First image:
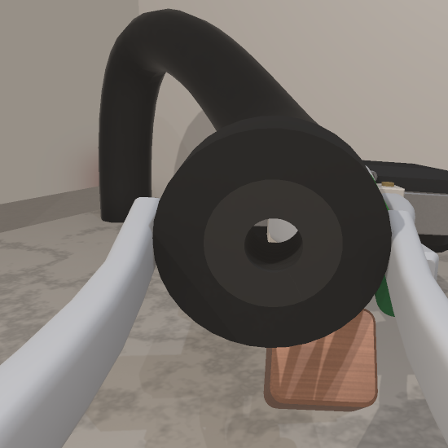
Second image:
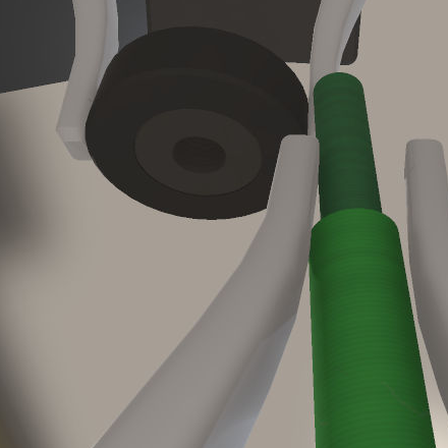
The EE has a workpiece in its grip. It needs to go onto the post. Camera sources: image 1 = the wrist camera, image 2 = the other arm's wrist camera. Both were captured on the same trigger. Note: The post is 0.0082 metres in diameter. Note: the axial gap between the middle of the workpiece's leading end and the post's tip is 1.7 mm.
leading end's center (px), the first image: (275, 219)
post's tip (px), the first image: (397, 297)
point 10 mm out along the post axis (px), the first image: (406, 323)
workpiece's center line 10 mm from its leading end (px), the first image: (274, 241)
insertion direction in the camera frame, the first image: [0.00, -0.26, 0.97]
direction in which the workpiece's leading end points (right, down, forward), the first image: [-0.06, -0.32, 0.95]
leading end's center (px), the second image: (199, 155)
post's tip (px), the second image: (338, 92)
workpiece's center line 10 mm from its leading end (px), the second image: (207, 116)
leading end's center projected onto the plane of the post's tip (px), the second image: (198, 162)
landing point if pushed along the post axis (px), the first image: (275, 216)
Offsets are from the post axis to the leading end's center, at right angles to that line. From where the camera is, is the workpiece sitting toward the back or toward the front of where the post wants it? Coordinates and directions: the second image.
back
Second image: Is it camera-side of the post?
No.
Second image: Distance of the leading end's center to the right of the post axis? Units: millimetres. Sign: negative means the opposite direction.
-22.6
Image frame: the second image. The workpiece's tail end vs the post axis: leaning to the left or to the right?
right
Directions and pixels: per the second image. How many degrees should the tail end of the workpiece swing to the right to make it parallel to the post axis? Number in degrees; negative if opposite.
-3
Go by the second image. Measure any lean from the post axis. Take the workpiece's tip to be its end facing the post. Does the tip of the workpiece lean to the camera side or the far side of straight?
It leans to the far side, by 4°.
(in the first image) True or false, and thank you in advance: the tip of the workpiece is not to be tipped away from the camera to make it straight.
False
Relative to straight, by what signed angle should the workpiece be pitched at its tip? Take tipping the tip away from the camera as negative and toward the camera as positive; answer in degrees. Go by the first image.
-4°
